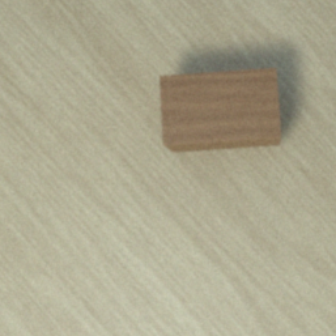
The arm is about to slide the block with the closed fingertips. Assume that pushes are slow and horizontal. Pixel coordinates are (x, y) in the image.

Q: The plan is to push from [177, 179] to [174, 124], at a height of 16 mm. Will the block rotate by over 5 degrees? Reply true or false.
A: true

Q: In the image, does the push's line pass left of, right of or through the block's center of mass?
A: Left of it

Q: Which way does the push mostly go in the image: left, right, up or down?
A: up
